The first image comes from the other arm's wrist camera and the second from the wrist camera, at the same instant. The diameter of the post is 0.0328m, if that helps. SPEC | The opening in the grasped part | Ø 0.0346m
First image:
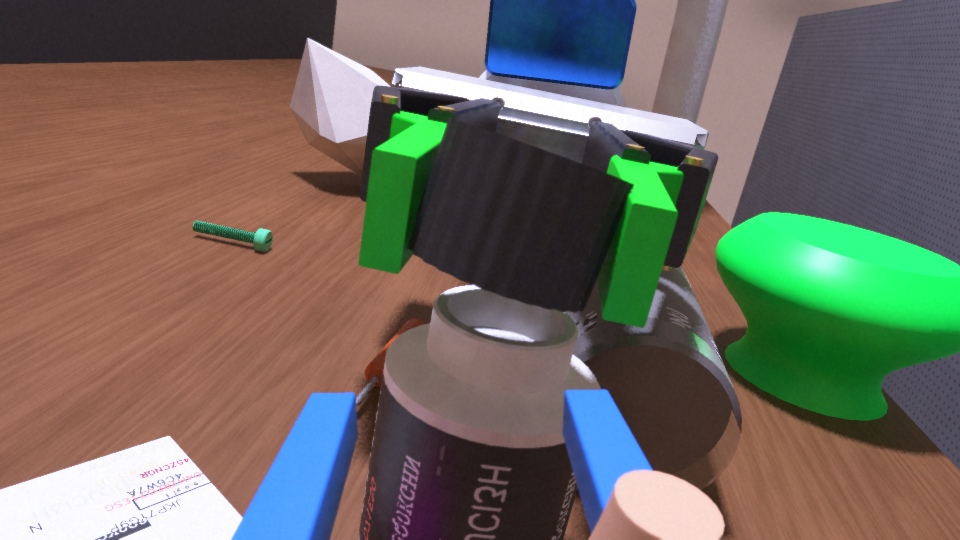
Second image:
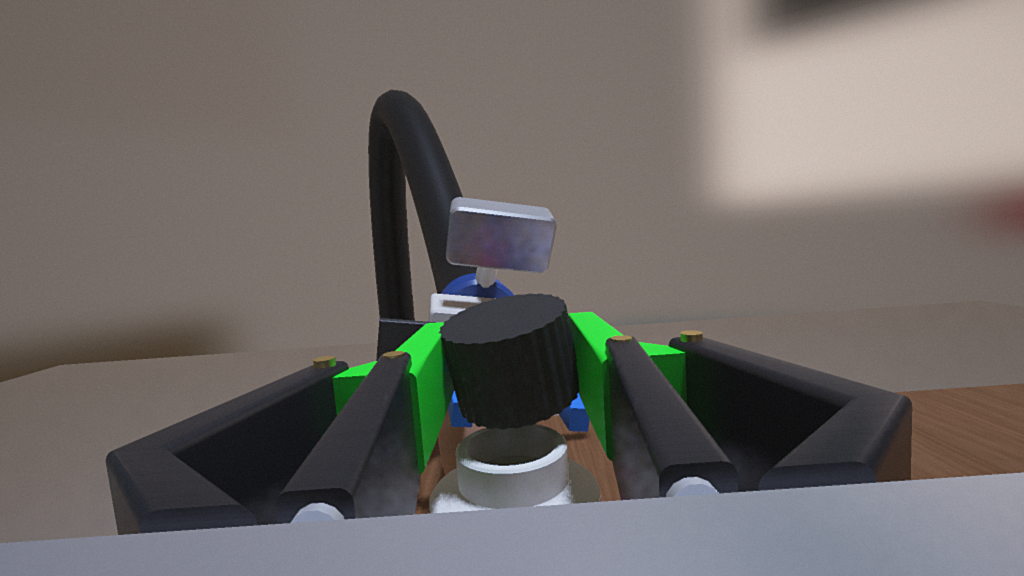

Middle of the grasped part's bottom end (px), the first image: (496, 273)
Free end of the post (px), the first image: (506, 313)
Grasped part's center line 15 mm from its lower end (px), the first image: (521, 204)
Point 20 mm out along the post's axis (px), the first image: (524, 228)
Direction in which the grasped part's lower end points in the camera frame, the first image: [-0.33, 0.93, 0.18]
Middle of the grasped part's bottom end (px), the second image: (520, 393)
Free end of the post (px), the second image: (511, 443)
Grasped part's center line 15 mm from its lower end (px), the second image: (509, 349)
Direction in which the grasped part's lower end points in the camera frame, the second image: [0.21, 0.94, 0.27]
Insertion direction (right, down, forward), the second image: [0.07, 0.99, 0.11]
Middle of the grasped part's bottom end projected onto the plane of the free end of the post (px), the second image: (522, 430)
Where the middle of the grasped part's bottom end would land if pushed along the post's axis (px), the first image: (485, 326)

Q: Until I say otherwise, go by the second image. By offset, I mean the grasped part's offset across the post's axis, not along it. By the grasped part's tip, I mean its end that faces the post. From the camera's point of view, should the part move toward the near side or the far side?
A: Toward the near side.

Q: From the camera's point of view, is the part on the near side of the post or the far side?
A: The far side.

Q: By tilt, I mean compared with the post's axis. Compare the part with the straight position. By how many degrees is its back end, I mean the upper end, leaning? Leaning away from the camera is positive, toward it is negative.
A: -9°

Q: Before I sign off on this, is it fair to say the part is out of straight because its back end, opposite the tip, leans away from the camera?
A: No

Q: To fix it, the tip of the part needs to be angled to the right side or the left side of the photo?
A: It needs to be angled to the left side.

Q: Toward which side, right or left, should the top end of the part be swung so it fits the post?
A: right

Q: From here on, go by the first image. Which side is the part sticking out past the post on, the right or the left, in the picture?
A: left

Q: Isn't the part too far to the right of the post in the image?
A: No

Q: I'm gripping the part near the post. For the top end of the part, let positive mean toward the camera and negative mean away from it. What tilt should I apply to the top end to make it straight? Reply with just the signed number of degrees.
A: 9

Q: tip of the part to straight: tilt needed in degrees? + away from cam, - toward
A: +9°
